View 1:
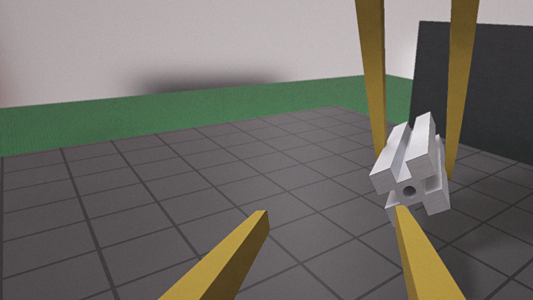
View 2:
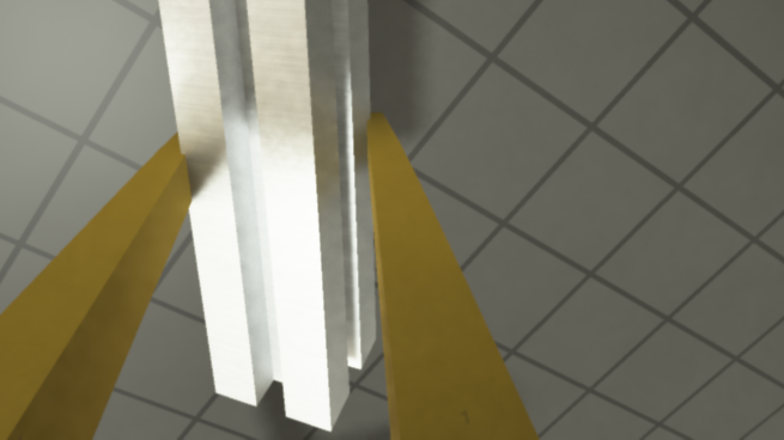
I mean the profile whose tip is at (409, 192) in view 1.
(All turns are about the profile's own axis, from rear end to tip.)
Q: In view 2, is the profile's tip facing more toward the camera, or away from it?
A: Away

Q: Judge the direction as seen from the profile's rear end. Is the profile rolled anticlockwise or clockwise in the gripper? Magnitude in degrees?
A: Clockwise, 22°
